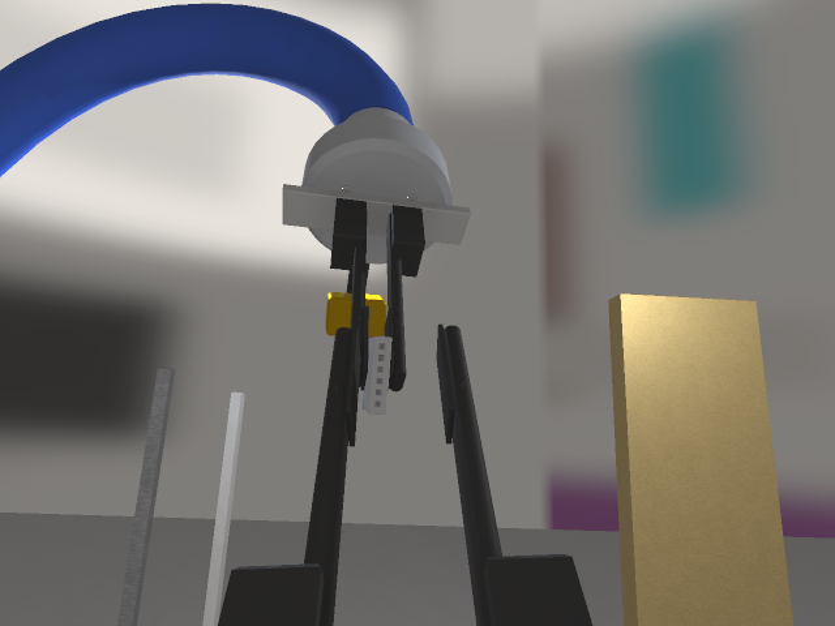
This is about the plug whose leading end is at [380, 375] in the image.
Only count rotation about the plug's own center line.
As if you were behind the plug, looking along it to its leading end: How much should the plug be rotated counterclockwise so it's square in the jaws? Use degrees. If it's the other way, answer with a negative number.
0
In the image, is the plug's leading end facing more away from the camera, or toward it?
toward
